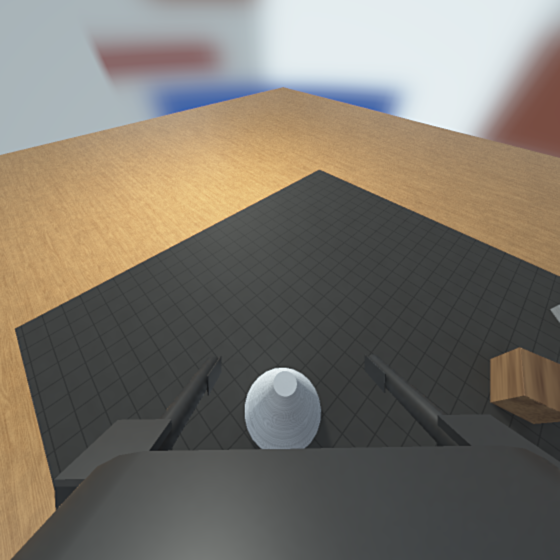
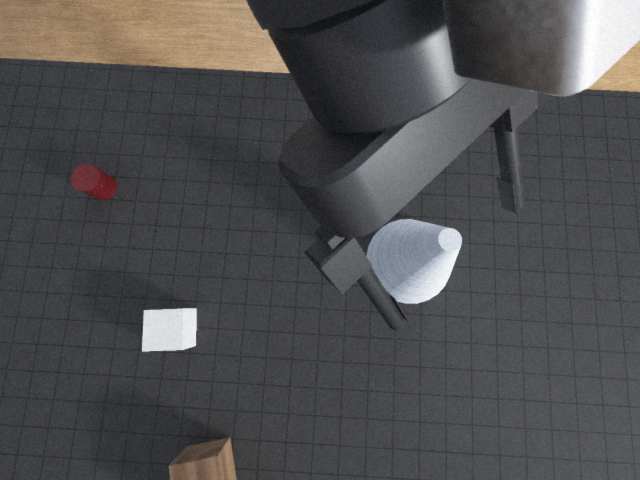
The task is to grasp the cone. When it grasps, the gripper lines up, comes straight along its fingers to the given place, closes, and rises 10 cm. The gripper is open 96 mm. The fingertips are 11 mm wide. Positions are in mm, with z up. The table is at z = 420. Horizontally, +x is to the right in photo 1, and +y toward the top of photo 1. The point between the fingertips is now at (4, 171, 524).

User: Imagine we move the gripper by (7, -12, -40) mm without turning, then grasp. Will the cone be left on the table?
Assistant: No

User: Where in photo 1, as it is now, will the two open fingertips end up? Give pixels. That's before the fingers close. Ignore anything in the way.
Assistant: (239, 394) and (361, 392)

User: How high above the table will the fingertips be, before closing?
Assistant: 64 mm

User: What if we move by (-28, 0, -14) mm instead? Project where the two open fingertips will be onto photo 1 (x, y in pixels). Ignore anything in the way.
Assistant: (187, 369) and (320, 368)

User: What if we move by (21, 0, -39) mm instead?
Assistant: (257, 378) and (375, 377)

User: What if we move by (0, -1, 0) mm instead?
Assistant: (221, 364) and (364, 363)

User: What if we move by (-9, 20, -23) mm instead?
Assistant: (221, 346) and (339, 345)
